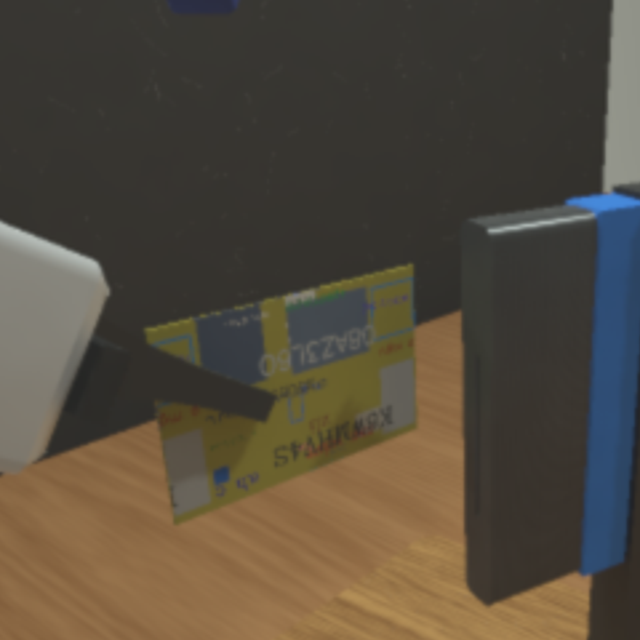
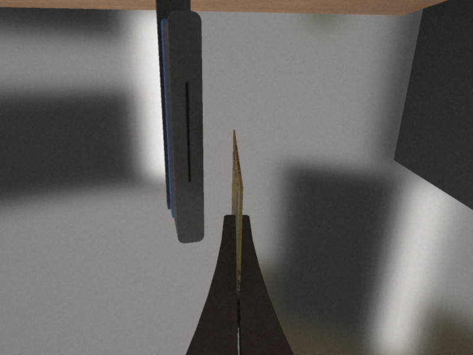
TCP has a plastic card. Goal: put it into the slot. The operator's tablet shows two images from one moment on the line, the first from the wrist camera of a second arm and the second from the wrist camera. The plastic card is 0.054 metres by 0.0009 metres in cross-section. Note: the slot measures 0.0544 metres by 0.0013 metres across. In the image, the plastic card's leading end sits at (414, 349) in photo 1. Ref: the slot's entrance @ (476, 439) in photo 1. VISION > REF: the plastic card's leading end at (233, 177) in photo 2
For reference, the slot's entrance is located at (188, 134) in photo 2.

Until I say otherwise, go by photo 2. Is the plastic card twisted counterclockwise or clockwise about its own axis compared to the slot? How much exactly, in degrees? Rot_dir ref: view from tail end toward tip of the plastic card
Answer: 0°

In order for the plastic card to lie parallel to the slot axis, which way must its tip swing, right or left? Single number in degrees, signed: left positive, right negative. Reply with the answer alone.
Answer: 13

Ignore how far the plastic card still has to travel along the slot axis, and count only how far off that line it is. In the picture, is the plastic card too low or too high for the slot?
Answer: It's too low in the picture.

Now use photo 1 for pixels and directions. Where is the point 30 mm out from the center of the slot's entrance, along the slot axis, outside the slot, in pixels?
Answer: (390, 463)

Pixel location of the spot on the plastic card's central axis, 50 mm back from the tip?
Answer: (280, 393)

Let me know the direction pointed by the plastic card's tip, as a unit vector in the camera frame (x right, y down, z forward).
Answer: [0.67, -0.31, 0.67]

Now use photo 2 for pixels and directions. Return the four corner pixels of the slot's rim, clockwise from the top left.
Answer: (185, 84), (188, 84), (190, 179), (188, 179)

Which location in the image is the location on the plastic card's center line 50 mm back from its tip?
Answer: (235, 216)

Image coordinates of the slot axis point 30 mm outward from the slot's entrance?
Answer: (196, 147)

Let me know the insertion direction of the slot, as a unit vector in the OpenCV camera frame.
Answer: [-0.26, -0.33, 0.91]

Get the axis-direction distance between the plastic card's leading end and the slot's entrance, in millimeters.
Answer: 8.0 mm

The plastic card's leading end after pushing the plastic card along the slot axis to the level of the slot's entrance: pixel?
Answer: (229, 172)

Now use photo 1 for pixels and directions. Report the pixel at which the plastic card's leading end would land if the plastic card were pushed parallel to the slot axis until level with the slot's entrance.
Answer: (436, 345)

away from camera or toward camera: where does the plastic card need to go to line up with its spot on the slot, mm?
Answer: toward camera, 10.6 mm

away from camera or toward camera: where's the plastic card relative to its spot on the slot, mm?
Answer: away from camera, 10.6 mm

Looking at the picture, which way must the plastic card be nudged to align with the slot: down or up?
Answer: Down

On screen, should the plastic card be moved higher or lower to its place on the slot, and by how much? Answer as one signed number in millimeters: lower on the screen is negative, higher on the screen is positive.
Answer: -31.5 mm
